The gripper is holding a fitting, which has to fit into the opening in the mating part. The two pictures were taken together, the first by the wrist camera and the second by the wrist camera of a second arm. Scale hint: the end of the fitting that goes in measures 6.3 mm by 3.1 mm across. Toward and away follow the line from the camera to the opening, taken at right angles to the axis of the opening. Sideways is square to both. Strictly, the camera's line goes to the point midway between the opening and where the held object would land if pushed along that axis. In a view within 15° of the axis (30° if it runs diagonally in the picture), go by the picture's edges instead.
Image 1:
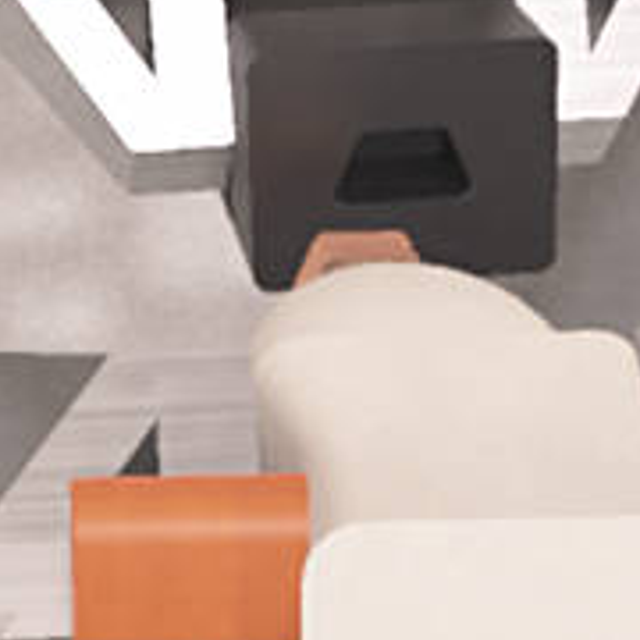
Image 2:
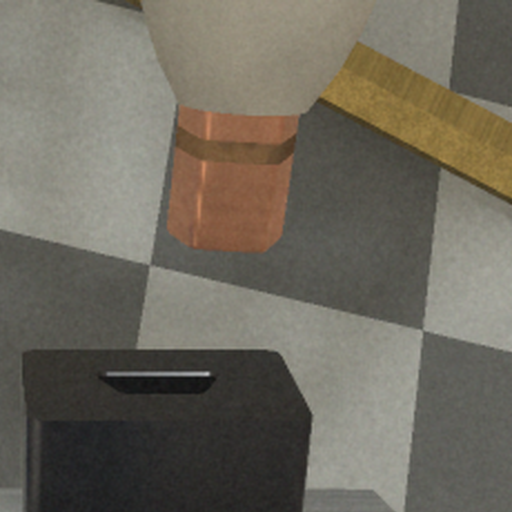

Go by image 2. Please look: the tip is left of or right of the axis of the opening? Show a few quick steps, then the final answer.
Tip at x=225, y=242, opening at x=159, y=383
Gap along the axis ≈ 7.2 mm
Pushed straight in, it lands at x=216, y=370
Its miss has a component of 55.5 px right
Scale that way ≈ 18.09 px/mm
Offset = 55.5 / 18.09 = 3.1 mm
Answer: right
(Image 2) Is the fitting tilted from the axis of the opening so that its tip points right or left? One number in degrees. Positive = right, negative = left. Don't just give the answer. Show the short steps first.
Tip at x=225, y=242
10 mm back along its center line: x=249, y=49
If it were straight, that would be at x=239, y=47
The difference has a component of 10.3 px right
At about 19.79 px/mm, that's 10.3 / 19.79 = 0.5 mm
Its tail end leans asin(0.5 / 10) = 3° that way, so its tip points left
Answer: -3
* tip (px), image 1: x=360, y=263
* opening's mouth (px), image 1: x=404, y=166
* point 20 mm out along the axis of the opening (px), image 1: x=493, y=308
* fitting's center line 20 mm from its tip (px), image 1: x=422, y=405
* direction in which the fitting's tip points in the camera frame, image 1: [-0.07, -0.35, 0.93]
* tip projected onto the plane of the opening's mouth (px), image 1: x=335, y=215
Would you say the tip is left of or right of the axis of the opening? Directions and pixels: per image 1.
left
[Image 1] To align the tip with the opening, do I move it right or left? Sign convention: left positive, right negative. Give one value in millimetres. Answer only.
-4.0
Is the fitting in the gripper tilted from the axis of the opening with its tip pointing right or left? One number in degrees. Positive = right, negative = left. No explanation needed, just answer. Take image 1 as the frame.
1
